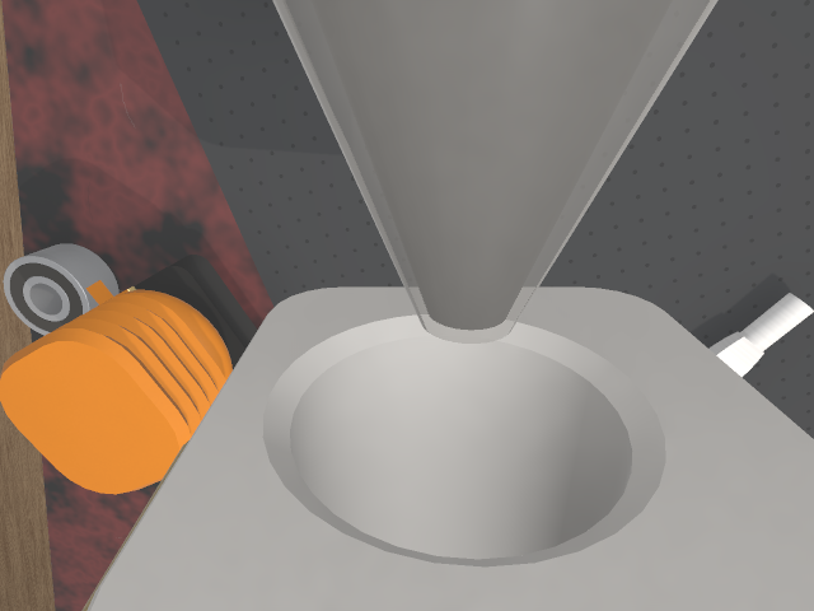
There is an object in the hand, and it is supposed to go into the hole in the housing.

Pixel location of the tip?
[466, 321]

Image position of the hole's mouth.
[456, 394]

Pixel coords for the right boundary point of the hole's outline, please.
[629, 407]

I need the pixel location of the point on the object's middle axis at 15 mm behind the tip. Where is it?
[478, 107]

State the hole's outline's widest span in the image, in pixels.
350 px

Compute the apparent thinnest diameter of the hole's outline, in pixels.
214 px

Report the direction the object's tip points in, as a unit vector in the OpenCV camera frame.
[0.00, 0.91, 0.42]

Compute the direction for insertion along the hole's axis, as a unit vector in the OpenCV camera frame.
[0.00, 0.91, 0.42]

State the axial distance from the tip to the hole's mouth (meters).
0.009 m

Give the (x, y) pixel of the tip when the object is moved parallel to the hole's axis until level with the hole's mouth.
[460, 418]

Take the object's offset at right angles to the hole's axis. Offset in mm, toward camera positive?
3 mm

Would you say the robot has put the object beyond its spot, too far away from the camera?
No

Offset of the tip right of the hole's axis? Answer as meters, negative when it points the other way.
0.000

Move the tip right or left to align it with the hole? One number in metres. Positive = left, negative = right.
0.000
